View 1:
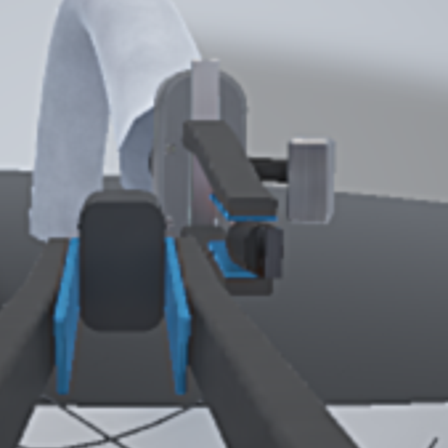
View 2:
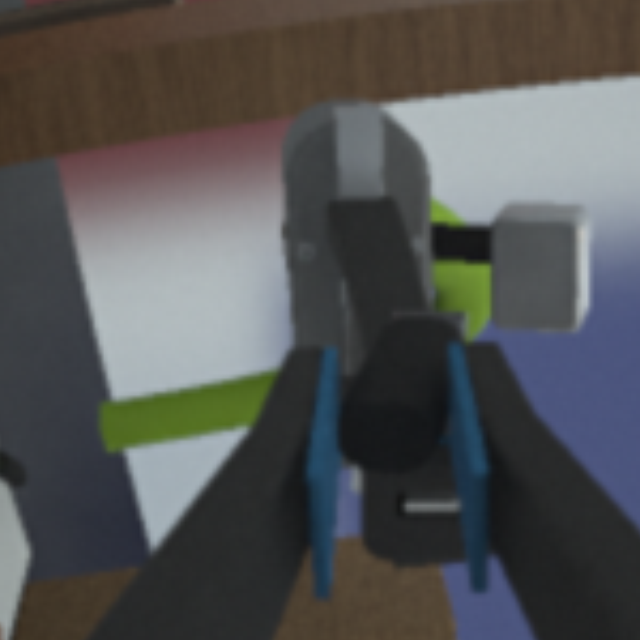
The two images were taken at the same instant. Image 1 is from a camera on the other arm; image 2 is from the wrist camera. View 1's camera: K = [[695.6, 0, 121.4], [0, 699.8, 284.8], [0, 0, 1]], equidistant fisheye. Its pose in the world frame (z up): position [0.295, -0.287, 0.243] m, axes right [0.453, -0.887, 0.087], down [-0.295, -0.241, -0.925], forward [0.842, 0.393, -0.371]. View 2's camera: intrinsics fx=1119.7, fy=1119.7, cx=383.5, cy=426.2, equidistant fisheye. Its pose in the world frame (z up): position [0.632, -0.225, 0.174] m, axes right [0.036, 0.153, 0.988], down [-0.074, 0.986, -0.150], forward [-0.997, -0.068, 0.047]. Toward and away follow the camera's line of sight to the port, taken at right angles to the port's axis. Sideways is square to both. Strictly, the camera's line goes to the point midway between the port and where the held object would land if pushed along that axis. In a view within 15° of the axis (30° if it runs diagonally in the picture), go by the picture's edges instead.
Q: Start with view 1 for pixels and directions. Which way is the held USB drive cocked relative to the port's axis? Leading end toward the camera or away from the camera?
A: toward
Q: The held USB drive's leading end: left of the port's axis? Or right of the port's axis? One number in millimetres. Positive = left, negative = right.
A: -29.9
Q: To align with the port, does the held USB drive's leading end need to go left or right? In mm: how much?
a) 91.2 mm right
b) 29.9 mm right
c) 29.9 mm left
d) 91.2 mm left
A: c
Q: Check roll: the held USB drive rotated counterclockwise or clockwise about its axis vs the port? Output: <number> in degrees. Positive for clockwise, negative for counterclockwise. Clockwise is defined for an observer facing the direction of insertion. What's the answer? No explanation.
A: 0
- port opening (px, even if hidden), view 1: (134, 255)
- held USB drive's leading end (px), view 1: (273, 253)
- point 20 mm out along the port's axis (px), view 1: (132, 237)
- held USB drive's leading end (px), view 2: (430, 324)
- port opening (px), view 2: (432, 504)
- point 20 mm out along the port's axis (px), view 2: (437, 560)
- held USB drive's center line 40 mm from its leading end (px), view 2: (393, 415)
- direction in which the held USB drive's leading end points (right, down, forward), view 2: [0.16, -0.38, 0.91]
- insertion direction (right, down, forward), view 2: [0.00, -0.39, 0.92]
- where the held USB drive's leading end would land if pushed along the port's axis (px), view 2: (429, 322)
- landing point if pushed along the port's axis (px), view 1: (274, 254)
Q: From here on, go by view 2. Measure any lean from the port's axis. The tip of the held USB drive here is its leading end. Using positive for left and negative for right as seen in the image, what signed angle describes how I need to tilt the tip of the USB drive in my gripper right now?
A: 9°
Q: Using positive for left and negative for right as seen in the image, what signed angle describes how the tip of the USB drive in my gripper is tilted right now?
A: -9°
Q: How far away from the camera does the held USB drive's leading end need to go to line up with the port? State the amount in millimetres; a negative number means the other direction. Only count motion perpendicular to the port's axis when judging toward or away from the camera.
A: 33.3
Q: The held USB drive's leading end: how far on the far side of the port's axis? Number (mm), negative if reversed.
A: -33.3
